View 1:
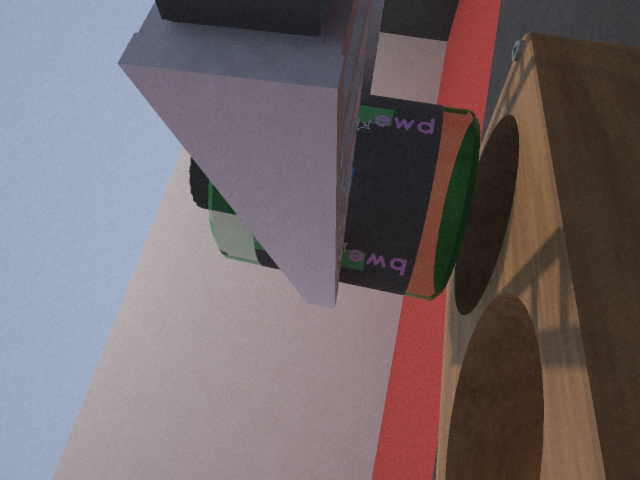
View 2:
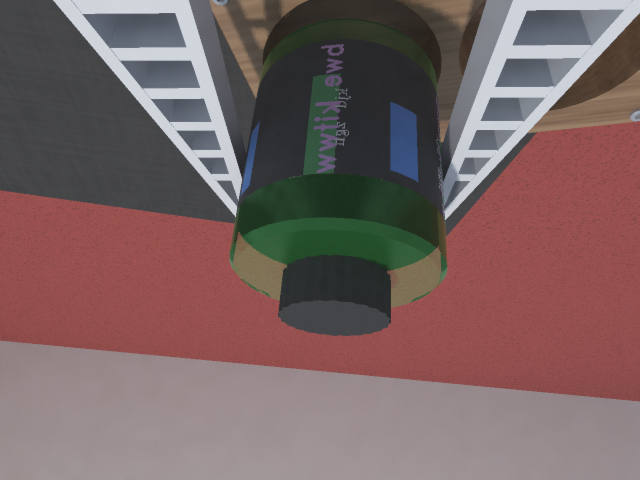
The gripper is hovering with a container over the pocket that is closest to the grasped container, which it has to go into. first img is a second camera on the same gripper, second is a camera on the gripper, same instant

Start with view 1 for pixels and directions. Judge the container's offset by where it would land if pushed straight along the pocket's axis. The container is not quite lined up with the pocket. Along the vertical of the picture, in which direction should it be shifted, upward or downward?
Downward
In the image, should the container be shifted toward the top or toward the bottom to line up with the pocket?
Toward the bottom
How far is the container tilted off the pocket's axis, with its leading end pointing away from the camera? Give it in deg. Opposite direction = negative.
-1
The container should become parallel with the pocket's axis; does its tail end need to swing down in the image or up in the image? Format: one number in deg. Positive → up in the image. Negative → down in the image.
0
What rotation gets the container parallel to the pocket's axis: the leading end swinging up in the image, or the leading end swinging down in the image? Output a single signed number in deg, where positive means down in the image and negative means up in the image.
0
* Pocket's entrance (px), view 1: (481, 216)
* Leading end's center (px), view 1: (453, 208)
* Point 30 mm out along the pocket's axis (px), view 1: (385, 198)
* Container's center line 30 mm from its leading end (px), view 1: (359, 191)
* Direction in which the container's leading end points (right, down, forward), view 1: [0.97, 0.19, -0.13]
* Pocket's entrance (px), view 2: (350, 73)
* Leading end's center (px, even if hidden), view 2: (347, 90)
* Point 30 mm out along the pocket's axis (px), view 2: (346, 140)
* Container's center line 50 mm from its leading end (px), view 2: (340, 216)
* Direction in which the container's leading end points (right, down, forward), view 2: [0.07, -0.89, 0.46]
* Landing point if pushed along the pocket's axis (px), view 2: (348, 72)
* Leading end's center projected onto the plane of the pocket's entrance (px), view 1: (481, 214)
